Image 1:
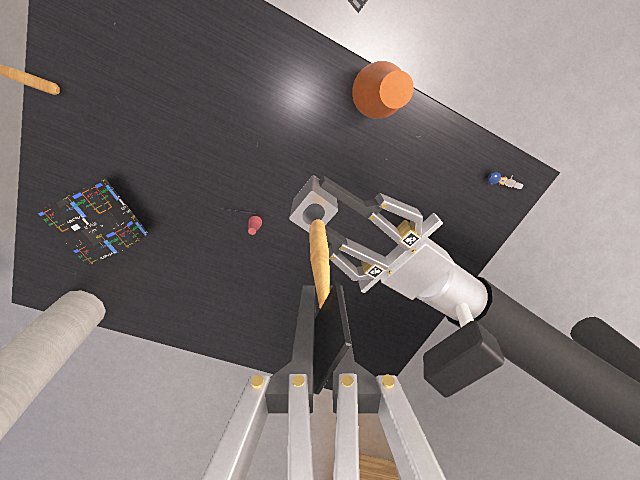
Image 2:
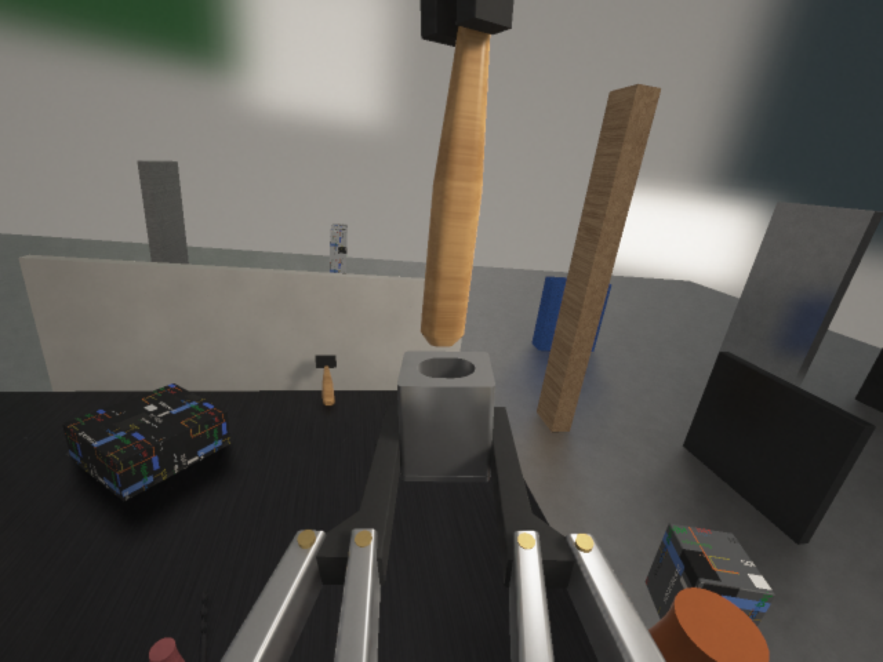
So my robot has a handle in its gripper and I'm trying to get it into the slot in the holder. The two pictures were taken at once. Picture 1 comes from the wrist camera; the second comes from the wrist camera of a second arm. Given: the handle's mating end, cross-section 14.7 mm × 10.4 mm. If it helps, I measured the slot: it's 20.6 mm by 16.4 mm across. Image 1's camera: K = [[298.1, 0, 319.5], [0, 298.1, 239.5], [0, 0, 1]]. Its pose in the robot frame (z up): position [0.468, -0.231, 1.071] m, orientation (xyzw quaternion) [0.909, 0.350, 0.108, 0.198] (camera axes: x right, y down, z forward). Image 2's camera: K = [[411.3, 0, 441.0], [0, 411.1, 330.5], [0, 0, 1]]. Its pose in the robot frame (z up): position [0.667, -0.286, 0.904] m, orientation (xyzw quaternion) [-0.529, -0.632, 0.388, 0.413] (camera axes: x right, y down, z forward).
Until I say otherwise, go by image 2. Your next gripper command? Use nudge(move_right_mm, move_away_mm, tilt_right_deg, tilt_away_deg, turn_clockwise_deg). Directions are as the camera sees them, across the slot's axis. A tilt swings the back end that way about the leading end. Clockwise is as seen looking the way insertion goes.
nudge(1.9, 4.9, -5, 0, 14)
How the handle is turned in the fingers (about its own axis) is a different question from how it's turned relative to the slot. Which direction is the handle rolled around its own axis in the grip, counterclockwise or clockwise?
Clockwise
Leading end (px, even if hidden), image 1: (316, 225)
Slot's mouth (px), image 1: (313, 214)
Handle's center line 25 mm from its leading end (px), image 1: (317, 239)
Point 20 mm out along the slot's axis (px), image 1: (312, 225)
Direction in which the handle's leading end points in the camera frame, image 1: [-0.05, -0.45, 0.89]
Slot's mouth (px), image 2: (446, 367)
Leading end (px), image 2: (441, 343)
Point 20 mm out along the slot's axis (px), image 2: (446, 314)
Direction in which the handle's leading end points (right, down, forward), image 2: [-0.10, 0.93, 0.36]
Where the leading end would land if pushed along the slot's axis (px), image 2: (440, 373)
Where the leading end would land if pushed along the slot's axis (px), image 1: (316, 219)
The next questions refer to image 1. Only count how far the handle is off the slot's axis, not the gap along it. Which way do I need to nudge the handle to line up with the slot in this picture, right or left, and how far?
Left, 3.0 mm
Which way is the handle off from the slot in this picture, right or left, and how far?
Right, 3.0 mm
